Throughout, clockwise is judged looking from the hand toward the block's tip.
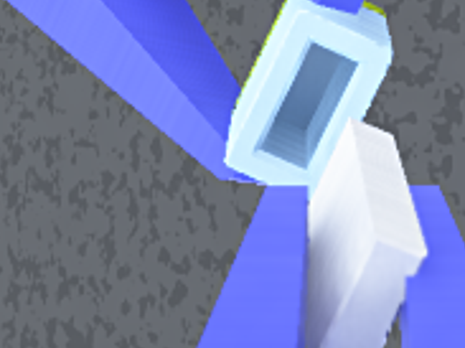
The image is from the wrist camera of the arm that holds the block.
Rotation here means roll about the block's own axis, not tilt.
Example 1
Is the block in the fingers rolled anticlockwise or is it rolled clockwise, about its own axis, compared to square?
Clockwise
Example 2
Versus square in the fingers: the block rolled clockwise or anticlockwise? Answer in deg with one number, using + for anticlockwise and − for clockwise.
-25
